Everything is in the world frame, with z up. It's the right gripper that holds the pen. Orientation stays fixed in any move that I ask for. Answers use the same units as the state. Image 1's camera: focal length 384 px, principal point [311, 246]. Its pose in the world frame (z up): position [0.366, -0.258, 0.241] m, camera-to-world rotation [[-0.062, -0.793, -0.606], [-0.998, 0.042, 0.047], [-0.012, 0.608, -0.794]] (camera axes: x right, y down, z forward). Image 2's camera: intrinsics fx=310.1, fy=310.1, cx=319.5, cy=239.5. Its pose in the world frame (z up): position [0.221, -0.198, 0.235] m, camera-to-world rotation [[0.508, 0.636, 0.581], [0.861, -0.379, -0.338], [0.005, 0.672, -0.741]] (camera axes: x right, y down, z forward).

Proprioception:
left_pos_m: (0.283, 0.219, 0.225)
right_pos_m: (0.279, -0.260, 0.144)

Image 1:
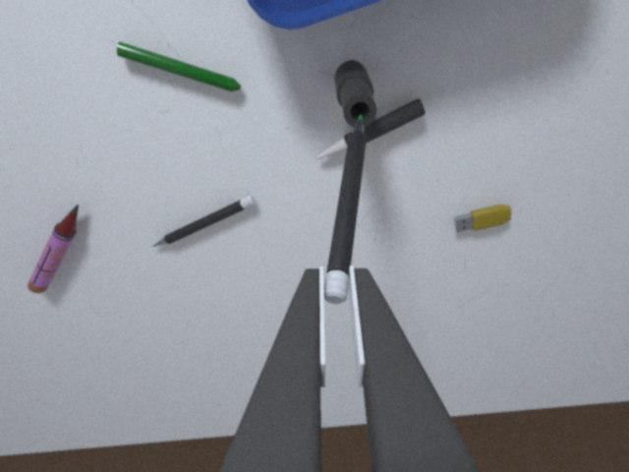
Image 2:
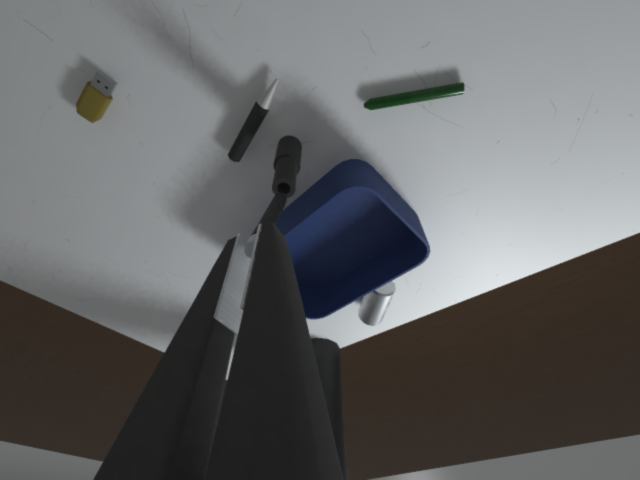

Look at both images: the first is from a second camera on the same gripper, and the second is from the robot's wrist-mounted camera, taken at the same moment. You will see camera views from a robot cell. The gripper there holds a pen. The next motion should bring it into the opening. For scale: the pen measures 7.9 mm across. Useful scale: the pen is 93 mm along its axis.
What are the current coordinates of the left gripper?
(0.283, 0.219, 0.225)

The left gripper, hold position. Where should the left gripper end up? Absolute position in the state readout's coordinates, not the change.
(0.283, 0.219, 0.225)

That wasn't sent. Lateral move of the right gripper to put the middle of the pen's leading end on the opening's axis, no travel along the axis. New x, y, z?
(0.279, -0.260, 0.144)
